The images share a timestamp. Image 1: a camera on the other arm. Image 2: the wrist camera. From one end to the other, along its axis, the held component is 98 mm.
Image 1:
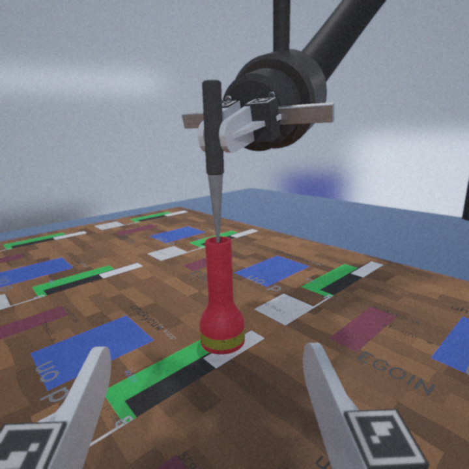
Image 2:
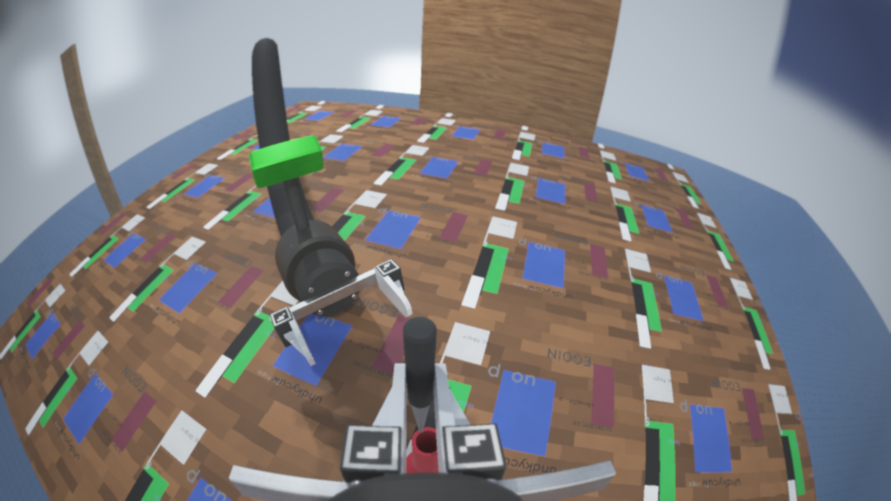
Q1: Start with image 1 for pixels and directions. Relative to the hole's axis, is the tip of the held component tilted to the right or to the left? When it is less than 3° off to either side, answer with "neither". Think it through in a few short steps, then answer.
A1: Tip at [218, 242]
50 mm back along its center line: [215, 165]
If it were straight, that would be at [214, 165]
The difference has a component of 0.5 px to the right
At about 1.61 px/mm, that's 0.5 / 1.61 = 0.3 mm
Its upper end leans asin(0.3 / 50) = 0° that way
Final answer: neither
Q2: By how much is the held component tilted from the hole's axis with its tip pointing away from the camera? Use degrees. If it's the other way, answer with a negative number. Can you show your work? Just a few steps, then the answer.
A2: If it were straight, the held component would be seen about 71° from end-on
It's seen about 71° from end-on
Its upper end leans 71 - 71 = 0°
Final answer: 0
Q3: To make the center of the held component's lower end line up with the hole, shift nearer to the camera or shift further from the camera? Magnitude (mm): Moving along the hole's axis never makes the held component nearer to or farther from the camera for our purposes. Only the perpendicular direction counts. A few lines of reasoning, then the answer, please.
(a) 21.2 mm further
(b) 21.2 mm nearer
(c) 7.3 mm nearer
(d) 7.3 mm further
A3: Image 1: tip at [218, 242], hole at [218, 240]
Image 2: tip at [421, 431], hole at [428, 441]
Let g be the gap along the axis, d the offset away from image 1's camera, and s the offset to the right in image 1
s ≈ -0.1 mm
In image 1 it looks -1.4 mm out along the axis: 0.95 g + 0.31 d = -1.4
In image 2 it looks 5.9 mm out along the axis: 0.31 g - 0.76 d - 0.57 s = 5.9
Solving: g = 0.9 mm, d = -7.3 mm
Final answer: d
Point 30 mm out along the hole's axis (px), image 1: [216, 197]
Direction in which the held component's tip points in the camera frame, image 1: [0.02, 0.95, 0.30]
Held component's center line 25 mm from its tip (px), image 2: [420, 414]
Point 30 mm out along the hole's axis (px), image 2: [429, 422]
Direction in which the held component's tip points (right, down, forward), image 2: [-0.05, 0.77, 0.64]
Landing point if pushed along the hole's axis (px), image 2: [420, 431]
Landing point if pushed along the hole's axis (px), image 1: [218, 243]
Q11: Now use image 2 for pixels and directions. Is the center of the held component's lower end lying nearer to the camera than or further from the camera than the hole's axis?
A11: Further
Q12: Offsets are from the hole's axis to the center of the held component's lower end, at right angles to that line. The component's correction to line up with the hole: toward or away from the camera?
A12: Toward
